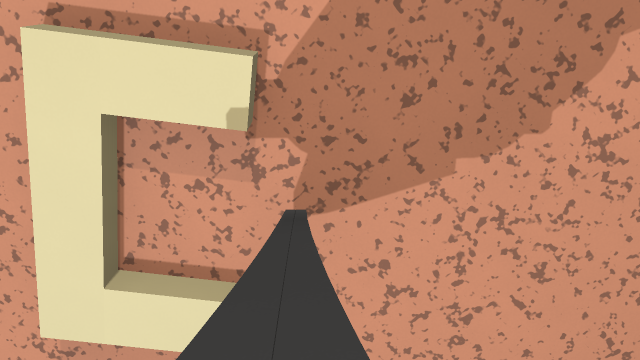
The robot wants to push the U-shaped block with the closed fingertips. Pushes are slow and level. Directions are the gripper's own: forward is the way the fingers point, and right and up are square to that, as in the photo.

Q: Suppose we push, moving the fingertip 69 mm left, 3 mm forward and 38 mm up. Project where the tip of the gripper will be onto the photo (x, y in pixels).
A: [67, 108]

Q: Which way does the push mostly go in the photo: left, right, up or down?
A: left

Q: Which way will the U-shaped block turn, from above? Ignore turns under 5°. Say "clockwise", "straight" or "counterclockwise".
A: counterclockwise

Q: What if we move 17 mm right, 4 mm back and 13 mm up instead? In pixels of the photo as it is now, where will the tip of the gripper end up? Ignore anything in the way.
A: [348, 188]

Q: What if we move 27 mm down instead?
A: [299, 286]
